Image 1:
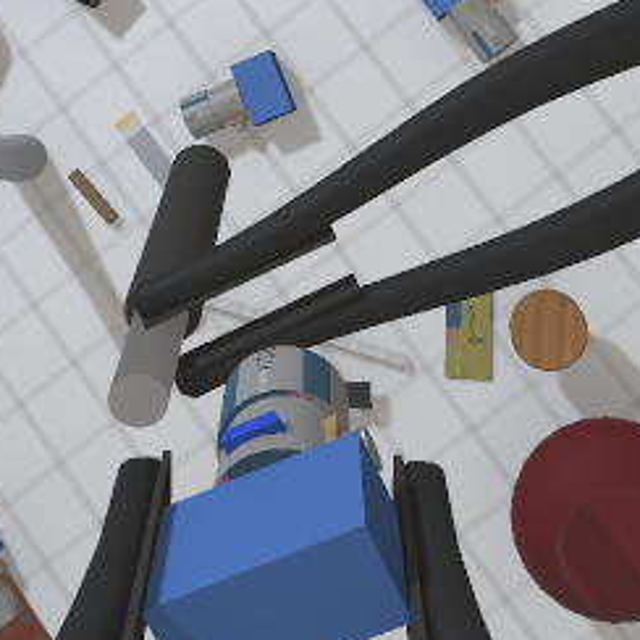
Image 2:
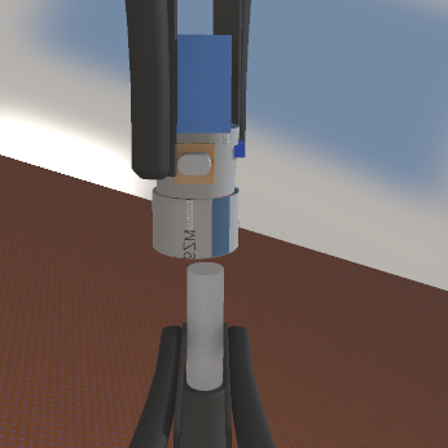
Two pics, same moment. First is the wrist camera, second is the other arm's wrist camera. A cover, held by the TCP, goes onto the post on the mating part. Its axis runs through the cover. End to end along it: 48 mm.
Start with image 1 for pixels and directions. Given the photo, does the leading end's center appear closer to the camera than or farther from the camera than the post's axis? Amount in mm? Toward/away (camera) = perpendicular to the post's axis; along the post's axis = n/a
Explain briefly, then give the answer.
Image 1: leading end at (285,402), post at (138,400)
Image 2: leading end at (195,244), post at (205,268)
Let g be the gap along the axis, d the offset away from image 1's camera, and s the offset to the right in image 1
s ≈ 24.6 mm
In image 1 it looks -5.2 mm out along the axis: 0.53 g + 0.84 d - 0.09 s = -5.2
In image 2 it looks 5.4 mm out along the axis: 0.94 g + 0.19 d - 0.29 s = 5.4
Solving: g = 16.1 mm, d = -13.7 mm
Answer: 13.7 mm closer
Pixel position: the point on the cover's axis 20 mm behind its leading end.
(282,476)
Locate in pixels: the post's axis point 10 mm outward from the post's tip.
(129,432)
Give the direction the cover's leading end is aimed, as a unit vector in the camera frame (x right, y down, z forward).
[-0.02, -0.26, 0.96]
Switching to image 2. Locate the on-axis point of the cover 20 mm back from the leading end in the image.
(196,161)
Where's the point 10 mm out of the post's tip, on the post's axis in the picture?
(205,235)
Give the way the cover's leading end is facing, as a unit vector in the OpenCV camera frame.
[-0.01, 0.99, 0.12]
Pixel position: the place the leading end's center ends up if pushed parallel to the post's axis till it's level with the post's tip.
(195,310)
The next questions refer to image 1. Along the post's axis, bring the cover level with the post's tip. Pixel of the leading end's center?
(287,352)
